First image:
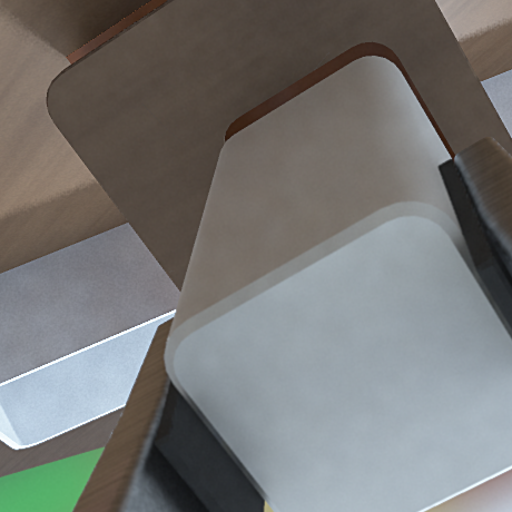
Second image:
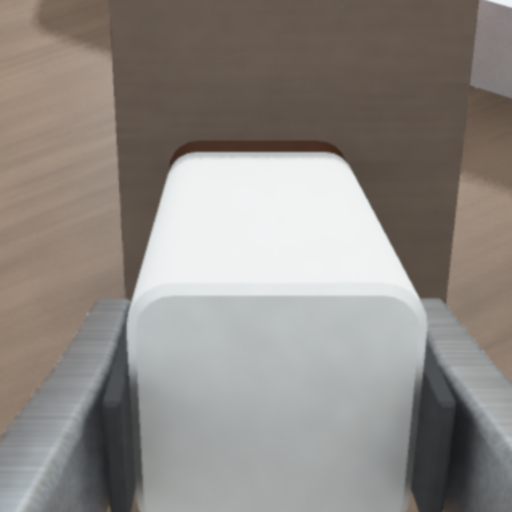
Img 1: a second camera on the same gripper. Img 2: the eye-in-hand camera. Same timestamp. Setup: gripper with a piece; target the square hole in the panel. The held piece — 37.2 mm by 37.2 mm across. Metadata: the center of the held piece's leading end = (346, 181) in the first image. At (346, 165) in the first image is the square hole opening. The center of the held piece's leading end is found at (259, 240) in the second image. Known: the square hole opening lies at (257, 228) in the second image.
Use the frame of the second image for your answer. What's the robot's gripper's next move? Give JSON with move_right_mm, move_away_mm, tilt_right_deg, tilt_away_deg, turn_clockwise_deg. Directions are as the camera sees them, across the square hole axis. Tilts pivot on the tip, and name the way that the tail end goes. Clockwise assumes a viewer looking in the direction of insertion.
{"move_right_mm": -0.2, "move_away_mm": 0.0, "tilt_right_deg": 0, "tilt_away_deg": 0, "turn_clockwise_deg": 0}
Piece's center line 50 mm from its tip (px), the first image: (358, 298)
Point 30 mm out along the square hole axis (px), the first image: (352, 221)
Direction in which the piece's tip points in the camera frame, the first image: [0.00, -0.42, 0.91]
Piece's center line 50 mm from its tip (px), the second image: (268, 339)
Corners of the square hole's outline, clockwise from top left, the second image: (167, 140), (348, 140), (339, 308), (172, 308)
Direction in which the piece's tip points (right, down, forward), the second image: [0.00, -0.42, 0.91]
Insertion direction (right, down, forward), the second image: [0.00, -0.42, 0.91]
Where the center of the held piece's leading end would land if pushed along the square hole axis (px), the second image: (258, 228)
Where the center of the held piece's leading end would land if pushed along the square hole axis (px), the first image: (345, 165)
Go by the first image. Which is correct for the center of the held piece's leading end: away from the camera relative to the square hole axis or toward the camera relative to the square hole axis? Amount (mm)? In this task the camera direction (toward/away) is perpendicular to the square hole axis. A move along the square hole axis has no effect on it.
0 mm
